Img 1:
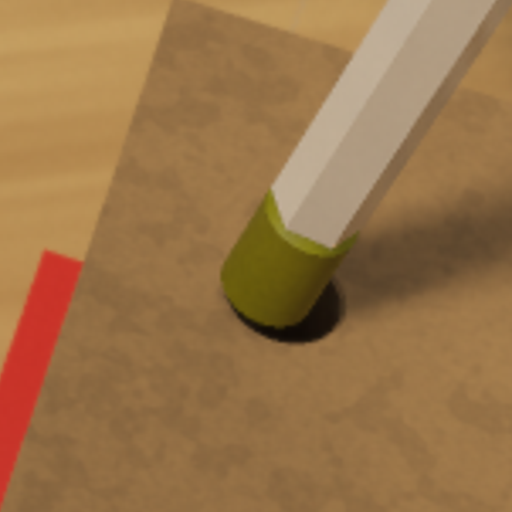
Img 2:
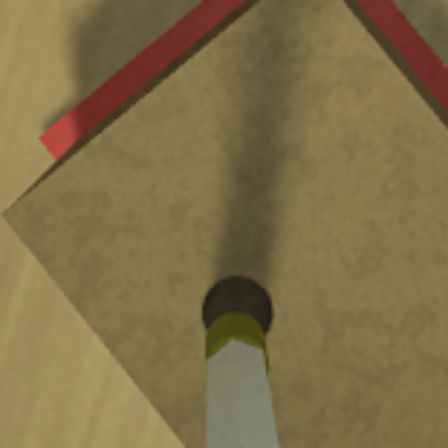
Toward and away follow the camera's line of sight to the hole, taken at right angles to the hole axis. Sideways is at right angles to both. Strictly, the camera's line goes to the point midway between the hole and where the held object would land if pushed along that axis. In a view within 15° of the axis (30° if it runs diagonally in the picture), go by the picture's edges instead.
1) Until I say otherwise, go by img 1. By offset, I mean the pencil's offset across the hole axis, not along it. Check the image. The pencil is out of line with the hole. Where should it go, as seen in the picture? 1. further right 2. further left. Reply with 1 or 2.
1
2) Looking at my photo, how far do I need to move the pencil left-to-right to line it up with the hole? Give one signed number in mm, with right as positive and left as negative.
+2 mm
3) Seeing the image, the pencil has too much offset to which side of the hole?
The left
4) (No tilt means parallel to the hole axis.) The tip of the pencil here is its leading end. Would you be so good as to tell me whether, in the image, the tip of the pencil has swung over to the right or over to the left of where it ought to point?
It has swung 8° over to the left.
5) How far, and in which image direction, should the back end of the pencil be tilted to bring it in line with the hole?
8° to the left
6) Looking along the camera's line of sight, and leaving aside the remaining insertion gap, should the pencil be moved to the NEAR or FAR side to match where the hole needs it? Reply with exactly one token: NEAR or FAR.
FAR
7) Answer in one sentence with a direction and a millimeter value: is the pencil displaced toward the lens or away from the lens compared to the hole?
It is displaced 2 mm toward the lens.
